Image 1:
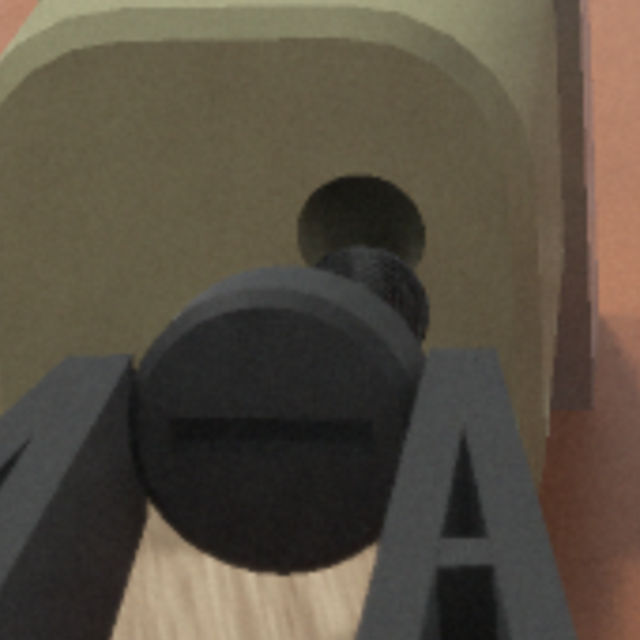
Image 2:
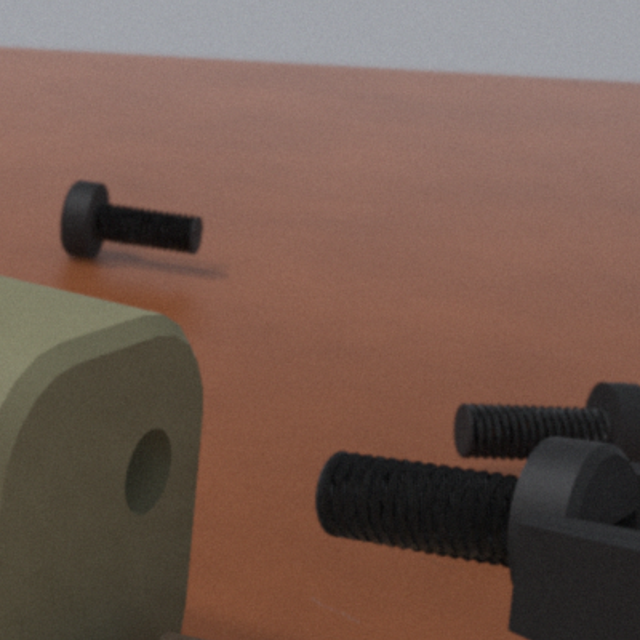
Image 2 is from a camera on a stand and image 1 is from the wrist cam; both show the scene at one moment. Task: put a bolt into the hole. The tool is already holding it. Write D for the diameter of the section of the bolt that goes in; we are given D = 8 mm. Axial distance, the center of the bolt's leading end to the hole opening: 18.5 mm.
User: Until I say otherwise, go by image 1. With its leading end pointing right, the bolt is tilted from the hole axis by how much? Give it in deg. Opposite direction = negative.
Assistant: 7
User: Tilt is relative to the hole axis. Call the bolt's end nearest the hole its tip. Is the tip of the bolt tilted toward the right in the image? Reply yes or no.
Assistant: yes
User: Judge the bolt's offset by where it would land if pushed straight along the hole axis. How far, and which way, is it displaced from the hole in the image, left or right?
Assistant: 1.4 mm right
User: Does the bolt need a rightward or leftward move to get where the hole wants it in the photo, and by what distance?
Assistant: Leftward, 1.4 mm
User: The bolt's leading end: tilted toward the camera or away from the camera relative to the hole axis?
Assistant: away
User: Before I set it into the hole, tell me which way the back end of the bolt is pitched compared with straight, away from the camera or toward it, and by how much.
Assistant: Toward the camera by 6°
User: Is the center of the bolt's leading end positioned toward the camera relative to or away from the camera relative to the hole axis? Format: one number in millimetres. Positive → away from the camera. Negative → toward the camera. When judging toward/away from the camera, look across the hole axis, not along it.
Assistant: -2.7
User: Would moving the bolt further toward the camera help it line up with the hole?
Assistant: No
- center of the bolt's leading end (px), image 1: (365, 309)
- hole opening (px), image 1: (361, 235)
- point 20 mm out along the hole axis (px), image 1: (328, 353)
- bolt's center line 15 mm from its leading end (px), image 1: (315, 377)
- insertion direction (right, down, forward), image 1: [-0.03, -0.39, 0.92]
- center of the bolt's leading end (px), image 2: (336, 493)
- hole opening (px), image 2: (148, 471)
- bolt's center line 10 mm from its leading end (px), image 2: (434, 508)
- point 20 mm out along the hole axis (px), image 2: (338, 526)
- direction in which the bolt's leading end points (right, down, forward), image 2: [-0.79, -0.02, 0.62]
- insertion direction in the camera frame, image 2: [-0.83, -0.14, 0.54]
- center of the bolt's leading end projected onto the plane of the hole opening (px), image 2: (162, 444)
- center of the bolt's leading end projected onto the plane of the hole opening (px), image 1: (392, 203)
